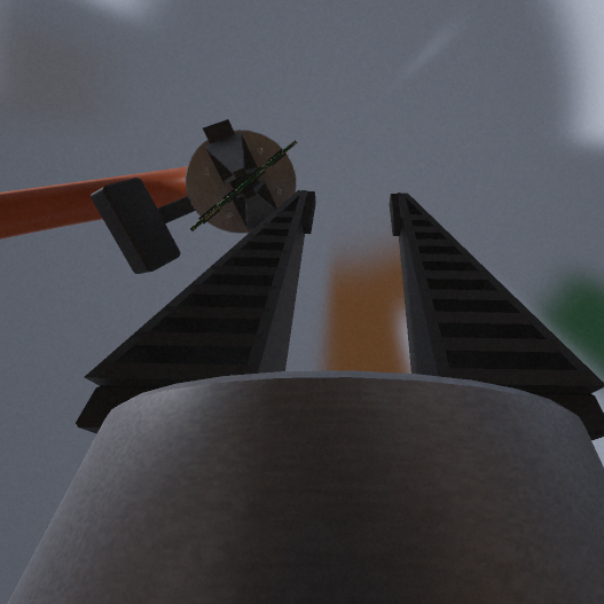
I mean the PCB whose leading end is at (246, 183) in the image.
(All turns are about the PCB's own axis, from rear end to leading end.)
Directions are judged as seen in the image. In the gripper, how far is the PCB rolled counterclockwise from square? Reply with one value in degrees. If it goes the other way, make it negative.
17
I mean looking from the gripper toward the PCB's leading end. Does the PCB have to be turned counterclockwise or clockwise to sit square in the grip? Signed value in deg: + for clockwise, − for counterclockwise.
-17
